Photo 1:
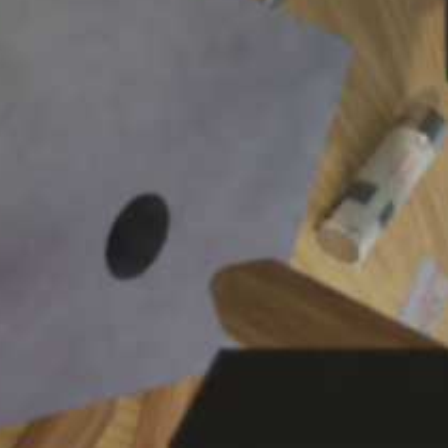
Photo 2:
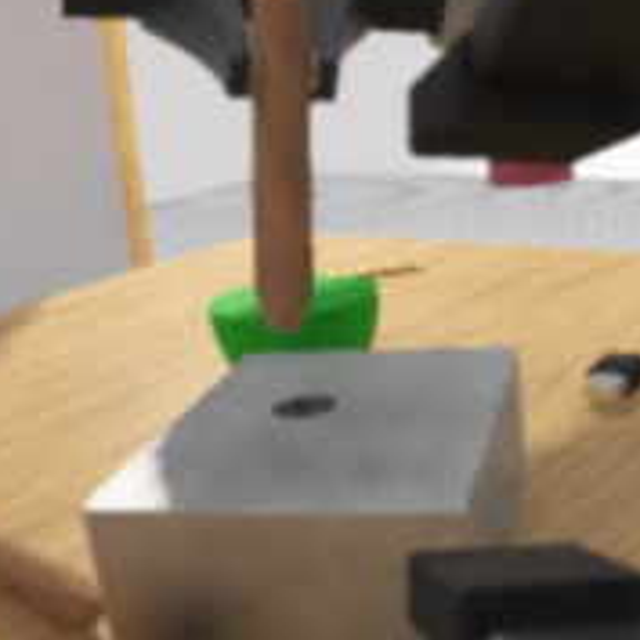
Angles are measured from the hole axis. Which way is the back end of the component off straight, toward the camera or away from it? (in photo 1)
Toward the camera, by 20.2°.

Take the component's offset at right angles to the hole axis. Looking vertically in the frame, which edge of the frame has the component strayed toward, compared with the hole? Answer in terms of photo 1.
The bottom edge

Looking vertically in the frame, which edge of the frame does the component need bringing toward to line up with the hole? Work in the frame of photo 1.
The top edge

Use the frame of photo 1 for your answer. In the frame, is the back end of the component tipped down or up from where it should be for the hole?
down

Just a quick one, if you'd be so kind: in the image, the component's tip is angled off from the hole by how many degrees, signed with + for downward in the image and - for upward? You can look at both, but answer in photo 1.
-5.9°

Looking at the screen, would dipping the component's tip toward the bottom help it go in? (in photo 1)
Yes
